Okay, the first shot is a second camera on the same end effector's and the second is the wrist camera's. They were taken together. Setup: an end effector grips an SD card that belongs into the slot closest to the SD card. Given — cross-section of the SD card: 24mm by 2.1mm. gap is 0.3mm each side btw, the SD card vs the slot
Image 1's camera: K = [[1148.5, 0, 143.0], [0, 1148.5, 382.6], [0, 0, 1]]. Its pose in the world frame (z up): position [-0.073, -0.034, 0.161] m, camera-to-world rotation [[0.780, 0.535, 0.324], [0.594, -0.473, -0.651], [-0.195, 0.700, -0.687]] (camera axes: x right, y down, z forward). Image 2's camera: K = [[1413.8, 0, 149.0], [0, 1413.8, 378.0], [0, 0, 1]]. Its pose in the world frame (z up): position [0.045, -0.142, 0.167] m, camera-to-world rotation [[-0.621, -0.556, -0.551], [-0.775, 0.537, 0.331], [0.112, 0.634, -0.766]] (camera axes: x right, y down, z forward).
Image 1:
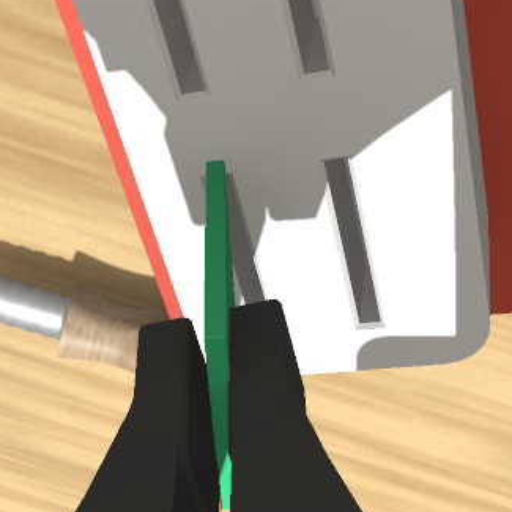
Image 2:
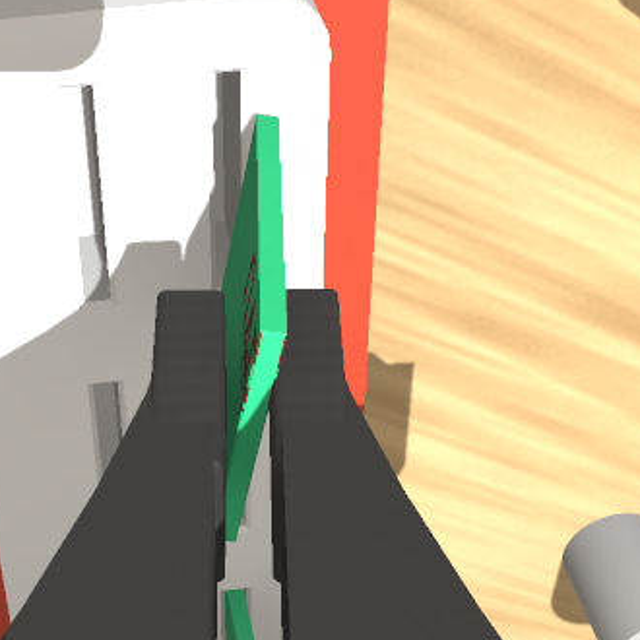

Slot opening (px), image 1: [241, 261]
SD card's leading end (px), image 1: [222, 246]
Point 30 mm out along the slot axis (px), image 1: [202, 440]
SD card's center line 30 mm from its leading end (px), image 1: [223, 416]
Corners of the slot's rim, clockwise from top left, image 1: [205, 179], [228, 176], [273, 334], [253, 335]
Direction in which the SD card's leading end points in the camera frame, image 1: [0.05, -0.66, 0.75]
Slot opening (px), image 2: [228, 188]
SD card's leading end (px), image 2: [245, 219]
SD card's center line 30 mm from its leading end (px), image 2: [246, 428]
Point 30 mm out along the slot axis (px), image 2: [285, 384]
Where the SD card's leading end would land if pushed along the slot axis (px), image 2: [244, 214]
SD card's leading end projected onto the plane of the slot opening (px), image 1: [223, 242]

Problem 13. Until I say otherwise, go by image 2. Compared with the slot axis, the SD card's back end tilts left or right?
Left

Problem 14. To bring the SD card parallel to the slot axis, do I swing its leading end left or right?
Left

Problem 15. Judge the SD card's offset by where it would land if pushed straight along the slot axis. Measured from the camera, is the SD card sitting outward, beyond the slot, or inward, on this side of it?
Outward

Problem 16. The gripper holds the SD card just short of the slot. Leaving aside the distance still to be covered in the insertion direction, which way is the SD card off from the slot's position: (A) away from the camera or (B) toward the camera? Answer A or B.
A

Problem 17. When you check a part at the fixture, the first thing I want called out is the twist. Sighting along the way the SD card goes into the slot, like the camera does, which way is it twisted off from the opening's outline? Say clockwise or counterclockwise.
clockwise

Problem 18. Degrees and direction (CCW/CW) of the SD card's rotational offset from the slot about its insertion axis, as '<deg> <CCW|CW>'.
10.0 CW

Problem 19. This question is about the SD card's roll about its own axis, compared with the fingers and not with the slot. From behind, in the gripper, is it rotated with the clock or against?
with

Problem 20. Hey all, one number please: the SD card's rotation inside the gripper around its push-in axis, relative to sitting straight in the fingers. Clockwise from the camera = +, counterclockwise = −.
10.0°

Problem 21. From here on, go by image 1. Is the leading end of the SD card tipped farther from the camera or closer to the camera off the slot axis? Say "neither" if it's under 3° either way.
Farther

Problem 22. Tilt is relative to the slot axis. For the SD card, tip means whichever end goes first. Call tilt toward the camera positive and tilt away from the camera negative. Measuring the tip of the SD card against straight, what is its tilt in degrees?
-5.1°
